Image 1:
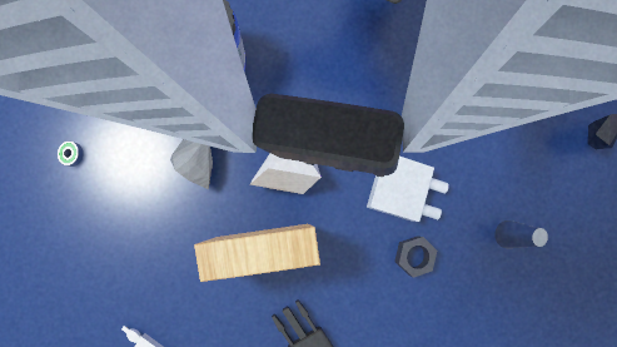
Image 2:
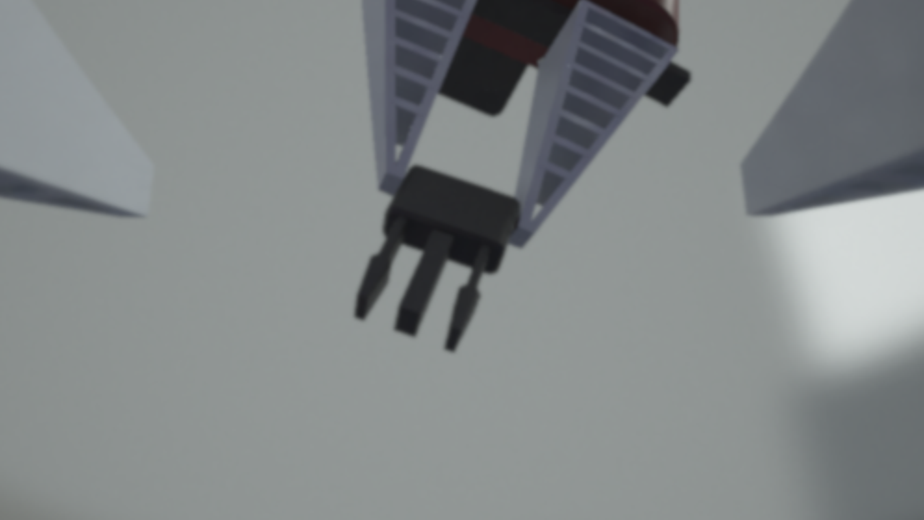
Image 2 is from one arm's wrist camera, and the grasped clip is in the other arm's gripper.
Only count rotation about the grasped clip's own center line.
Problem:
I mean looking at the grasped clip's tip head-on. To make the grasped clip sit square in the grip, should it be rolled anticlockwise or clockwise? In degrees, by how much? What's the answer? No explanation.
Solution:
clockwise, 10.2°
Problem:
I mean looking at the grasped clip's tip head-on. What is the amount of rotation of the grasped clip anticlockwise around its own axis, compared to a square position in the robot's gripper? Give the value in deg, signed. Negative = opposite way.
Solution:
10.2
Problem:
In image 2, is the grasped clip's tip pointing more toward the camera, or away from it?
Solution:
toward
